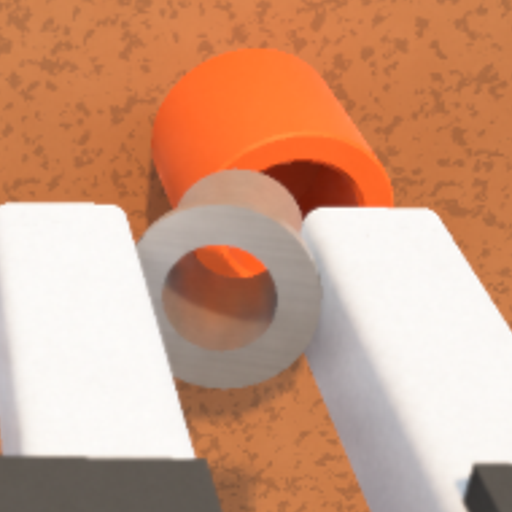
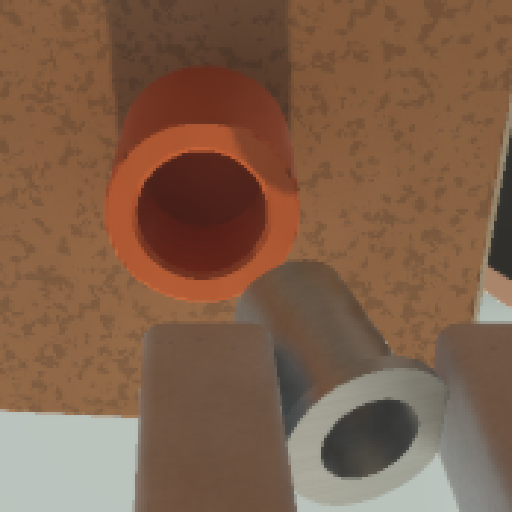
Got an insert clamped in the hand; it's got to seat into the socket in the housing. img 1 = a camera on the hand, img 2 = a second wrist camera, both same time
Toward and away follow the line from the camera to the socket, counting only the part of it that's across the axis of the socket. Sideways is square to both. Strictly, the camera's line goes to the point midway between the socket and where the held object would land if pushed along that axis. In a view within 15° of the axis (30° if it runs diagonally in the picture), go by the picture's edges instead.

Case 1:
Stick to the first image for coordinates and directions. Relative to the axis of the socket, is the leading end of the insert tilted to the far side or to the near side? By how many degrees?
Far side, 20°
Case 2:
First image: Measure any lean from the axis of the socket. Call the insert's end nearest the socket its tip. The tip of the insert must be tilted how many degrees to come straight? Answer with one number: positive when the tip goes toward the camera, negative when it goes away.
+20°
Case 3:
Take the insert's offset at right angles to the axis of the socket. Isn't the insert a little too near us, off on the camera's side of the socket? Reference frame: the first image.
Yes
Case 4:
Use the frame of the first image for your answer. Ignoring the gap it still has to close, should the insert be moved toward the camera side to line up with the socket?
No
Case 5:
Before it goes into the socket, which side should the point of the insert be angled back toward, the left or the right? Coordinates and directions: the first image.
It should be angled back toward the left.
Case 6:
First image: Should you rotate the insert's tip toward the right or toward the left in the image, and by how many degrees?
Toward the left, 10°
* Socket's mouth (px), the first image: (292, 224)
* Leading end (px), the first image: (237, 230)
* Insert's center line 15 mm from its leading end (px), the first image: (225, 273)
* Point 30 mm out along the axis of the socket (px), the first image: (370, 369)
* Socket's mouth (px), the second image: (201, 215)
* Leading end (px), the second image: (290, 309)
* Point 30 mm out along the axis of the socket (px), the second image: (196, 326)
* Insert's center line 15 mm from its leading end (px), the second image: (341, 392)
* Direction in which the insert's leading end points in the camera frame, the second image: [-0.29, -0.61, 0.73]
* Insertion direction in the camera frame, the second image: [0.04, -0.47, 0.88]
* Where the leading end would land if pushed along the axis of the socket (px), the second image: (285, 264)
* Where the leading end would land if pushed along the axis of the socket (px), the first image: (211, 176)
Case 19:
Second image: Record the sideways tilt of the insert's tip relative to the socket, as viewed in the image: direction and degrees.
Left, 18°
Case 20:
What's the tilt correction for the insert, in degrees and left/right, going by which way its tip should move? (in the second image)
18° right
